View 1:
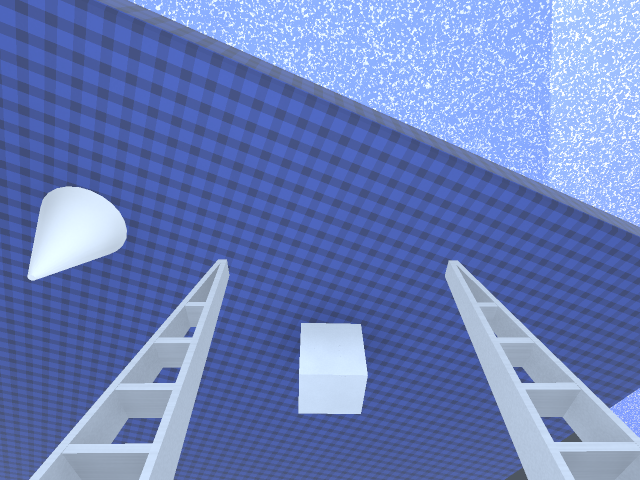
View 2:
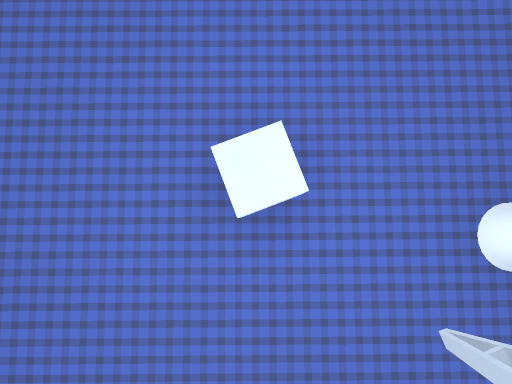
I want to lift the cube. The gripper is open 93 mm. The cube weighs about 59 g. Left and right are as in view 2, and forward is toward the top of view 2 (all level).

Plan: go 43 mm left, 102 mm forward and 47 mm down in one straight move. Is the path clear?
Yes
